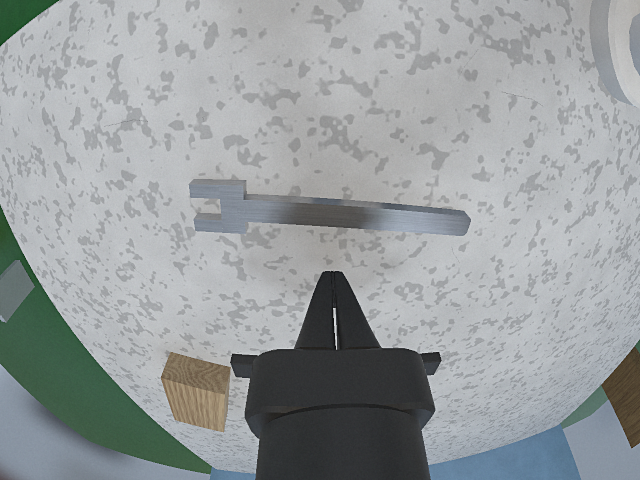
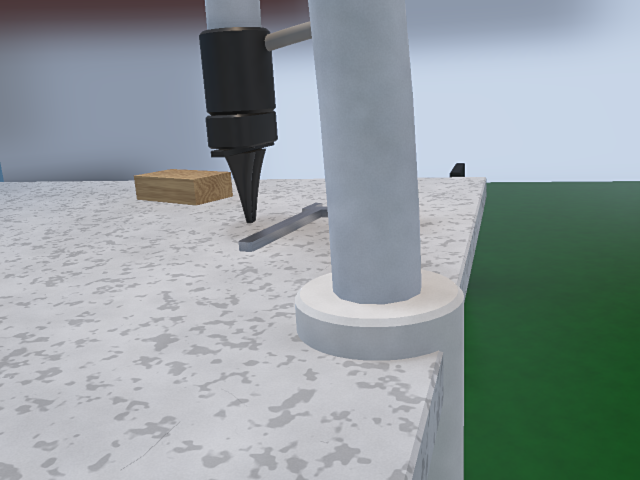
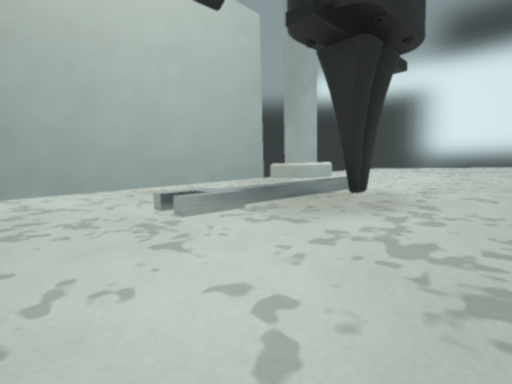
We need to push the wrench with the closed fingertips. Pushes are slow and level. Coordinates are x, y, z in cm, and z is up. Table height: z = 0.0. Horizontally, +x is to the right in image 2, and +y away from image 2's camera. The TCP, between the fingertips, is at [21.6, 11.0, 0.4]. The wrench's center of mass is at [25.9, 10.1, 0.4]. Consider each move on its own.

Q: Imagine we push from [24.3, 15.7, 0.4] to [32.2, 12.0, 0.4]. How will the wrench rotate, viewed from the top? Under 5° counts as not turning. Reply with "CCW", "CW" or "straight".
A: CW

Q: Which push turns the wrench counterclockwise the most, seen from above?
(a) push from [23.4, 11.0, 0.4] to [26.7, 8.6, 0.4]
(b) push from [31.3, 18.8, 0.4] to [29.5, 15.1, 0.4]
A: (a)

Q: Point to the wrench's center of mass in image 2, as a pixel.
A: [295, 222]

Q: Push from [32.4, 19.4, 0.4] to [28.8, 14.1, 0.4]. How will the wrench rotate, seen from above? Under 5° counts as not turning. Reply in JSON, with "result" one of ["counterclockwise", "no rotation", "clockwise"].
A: {"result": "no rotation"}

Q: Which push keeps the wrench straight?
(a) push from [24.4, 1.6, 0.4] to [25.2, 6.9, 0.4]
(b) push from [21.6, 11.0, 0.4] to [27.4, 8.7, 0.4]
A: (a)

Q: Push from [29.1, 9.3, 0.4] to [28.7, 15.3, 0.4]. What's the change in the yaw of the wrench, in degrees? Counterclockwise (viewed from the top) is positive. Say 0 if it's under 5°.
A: 11
